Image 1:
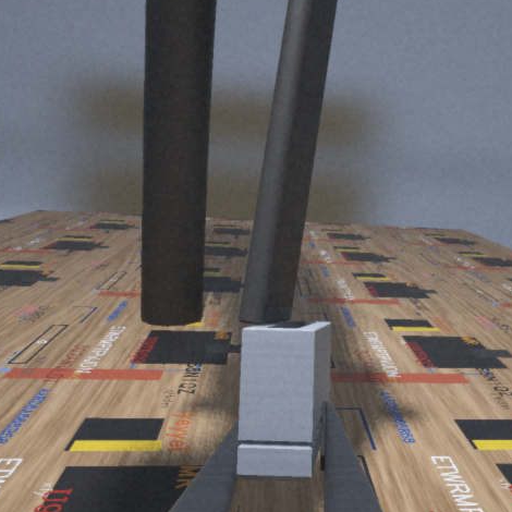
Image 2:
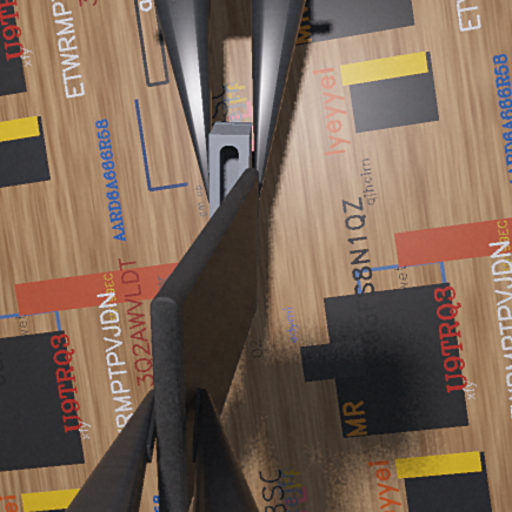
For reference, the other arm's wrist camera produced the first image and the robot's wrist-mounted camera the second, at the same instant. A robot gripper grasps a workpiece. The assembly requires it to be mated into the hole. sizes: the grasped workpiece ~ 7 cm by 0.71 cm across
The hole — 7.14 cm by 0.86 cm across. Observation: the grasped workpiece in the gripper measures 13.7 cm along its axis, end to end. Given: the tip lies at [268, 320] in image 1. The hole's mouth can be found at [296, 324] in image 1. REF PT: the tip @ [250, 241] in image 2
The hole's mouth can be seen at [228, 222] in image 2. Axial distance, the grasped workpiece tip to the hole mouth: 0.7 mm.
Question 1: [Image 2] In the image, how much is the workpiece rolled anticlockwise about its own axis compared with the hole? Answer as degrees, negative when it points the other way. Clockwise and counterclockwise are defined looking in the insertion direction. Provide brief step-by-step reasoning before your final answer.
Across its tip, its midline runs from [244, 241] to [257, 241]
Matched to the hole, that would run from [244, 241] to [257, 241]
So it's rolled about 0°
=> 0

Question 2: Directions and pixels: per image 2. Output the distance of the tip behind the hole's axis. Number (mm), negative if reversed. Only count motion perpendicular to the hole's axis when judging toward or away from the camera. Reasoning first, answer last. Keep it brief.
Image 2: tip at [250, 241], hole at [228, 222]
Image 1: tip at [268, 320], hole at [296, 324]
Let g be the gap along the axis, d the offset away from image 2's camera, and s the offset to the right in image 2
s ≈ 11.4 mm
In image 2 it looks 6.5 mm out along the axis: 0.32 g + 0.94 d - 0.06 s = 6.5
In image 1 it looks 1.0 mm out along the axis: 1.0 g + 0.03 d + 0.01 s = 1.0
Solving: g = 0.7 mm, d = 7.4 mm
=> 7.4
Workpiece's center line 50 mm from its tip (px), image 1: [290, 173]
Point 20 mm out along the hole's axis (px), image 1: [298, 260]
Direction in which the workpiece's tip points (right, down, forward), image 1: [-0.14, 0.98, -0.11]
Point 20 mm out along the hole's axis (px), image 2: [225, 236]
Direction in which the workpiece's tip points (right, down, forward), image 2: [0.18, -0.30, 0.94]
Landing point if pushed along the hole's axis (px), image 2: [250, 240]
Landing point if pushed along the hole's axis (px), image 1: [268, 323]
